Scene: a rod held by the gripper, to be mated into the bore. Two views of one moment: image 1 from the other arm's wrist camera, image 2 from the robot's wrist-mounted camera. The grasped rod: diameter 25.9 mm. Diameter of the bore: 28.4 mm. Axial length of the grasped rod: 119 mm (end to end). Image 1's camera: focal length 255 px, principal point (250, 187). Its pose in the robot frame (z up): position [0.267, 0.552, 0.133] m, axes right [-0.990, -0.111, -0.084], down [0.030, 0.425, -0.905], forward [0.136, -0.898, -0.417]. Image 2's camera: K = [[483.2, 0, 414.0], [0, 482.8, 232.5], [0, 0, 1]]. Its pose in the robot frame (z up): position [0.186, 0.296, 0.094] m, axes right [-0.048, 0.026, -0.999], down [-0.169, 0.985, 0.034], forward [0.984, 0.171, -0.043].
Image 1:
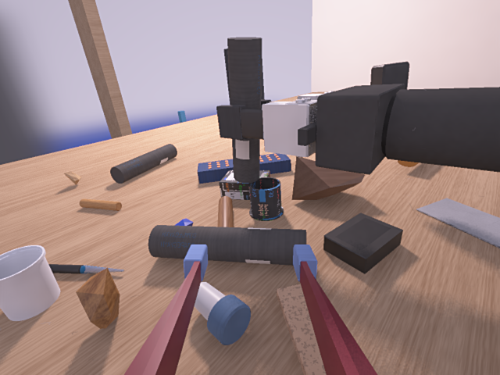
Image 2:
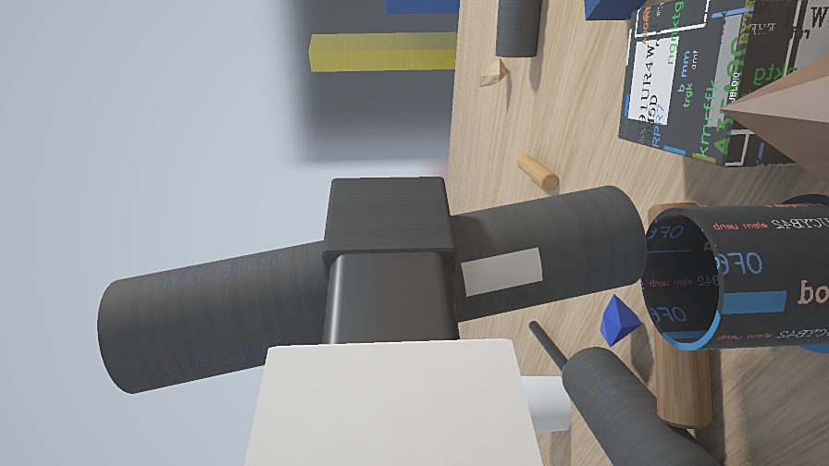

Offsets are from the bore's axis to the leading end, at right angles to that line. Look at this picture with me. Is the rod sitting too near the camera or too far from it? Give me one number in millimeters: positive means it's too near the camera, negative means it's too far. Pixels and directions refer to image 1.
-9 mm
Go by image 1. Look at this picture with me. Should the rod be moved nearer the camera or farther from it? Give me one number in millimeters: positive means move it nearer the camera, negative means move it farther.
+9 mm
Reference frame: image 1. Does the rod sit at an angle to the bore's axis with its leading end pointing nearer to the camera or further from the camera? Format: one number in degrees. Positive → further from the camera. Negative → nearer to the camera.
+9
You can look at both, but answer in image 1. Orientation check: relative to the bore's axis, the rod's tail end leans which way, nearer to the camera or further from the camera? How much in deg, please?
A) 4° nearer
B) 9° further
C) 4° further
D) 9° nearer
D
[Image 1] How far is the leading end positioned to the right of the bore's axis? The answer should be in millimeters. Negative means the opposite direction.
-17
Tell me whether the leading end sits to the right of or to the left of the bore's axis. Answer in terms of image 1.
Left
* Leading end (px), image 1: (246, 176)
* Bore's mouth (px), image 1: (264, 183)
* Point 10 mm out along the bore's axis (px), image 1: (263, 173)
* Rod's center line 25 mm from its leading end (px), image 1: (246, 153)
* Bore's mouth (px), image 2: (675, 278)
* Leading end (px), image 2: (615, 235)
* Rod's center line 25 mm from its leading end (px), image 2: (522, 254)
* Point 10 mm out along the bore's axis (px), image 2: (631, 279)
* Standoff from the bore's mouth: 5 mm
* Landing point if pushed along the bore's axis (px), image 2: (636, 234)
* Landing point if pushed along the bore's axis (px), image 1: (247, 181)
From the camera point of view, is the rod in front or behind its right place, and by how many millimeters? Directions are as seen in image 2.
Behind, 16 mm
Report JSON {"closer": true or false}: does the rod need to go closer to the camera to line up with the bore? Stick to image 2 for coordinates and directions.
{"closer": true}
